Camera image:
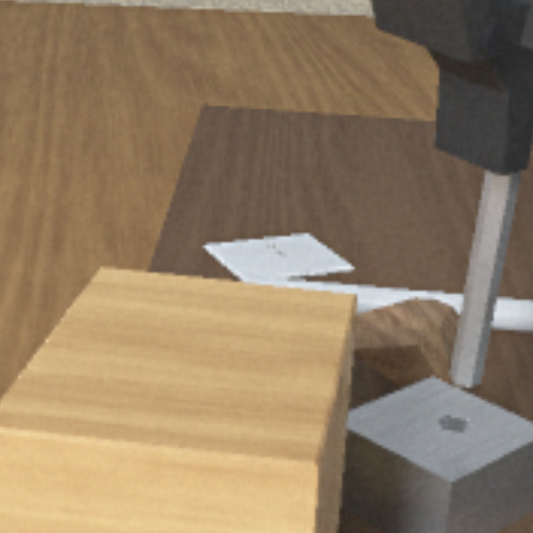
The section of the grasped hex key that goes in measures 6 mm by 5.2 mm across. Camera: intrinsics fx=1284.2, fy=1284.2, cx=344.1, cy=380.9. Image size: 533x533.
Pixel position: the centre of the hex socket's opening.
(455, 423)
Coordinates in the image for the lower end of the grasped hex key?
(464, 380)
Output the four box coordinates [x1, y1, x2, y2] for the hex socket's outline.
[438, 415, 472, 431]
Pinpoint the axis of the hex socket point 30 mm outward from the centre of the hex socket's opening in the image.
(474, 276)
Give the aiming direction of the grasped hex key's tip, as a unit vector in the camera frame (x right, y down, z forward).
[-0.11, 0.85, 0.51]
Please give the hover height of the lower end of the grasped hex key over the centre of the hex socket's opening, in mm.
9.5 mm
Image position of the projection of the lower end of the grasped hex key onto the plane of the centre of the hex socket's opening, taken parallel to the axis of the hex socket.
(458, 425)
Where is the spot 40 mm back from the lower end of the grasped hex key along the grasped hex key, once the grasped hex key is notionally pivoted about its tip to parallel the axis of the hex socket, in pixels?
(491, 172)
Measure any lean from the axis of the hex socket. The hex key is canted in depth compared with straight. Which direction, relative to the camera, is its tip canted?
Away from the camera
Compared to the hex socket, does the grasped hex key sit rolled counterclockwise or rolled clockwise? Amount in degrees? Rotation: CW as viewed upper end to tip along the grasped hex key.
Unclear from this view: somewhere between 32.0 degrees clockwise and 12.0 degrees counterclockwise. I'd look again from closer, or from another side.
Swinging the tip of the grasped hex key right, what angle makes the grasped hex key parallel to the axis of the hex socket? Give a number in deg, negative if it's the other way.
2.7
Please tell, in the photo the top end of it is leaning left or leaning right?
right
